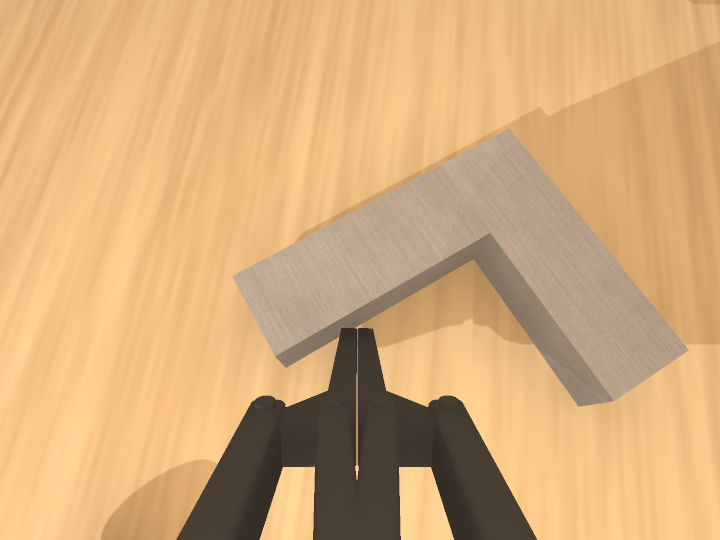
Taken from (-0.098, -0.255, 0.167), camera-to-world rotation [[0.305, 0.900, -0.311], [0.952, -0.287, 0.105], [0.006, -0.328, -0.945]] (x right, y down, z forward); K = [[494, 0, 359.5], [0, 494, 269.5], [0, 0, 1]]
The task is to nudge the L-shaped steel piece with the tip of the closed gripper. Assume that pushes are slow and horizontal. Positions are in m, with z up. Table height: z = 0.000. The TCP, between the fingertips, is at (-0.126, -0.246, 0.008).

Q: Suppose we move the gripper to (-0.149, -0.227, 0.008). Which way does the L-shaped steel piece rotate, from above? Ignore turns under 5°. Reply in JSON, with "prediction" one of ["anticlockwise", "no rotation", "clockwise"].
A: {"prediction": "clockwise"}
